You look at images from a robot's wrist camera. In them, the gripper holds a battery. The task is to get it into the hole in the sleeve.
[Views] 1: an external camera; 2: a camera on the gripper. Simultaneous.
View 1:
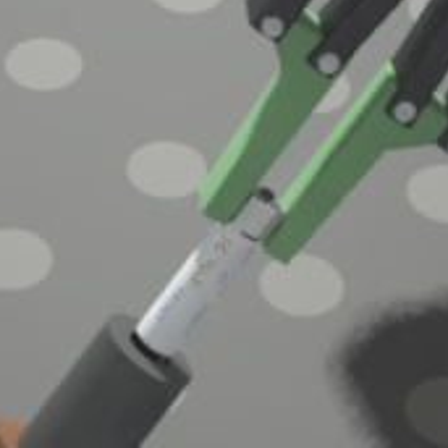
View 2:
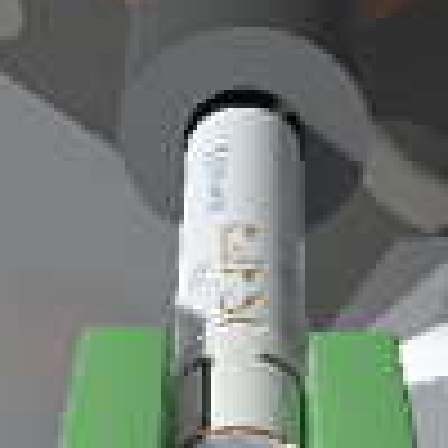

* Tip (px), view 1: (155, 341)
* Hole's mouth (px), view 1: (150, 348)
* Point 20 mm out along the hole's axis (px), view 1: (200, 283)
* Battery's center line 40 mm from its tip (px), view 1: (256, 209)
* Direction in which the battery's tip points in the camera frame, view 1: [-0.57, 0.79, 0.24]
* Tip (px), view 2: (244, 154)
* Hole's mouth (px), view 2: (244, 141)
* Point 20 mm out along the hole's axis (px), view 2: (242, 268)
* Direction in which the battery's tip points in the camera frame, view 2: [0.00, -0.67, 0.74]
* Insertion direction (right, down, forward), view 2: [0.00, -0.67, 0.74]
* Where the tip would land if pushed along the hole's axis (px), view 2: (244, 141)
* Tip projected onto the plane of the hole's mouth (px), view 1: (149, 348)
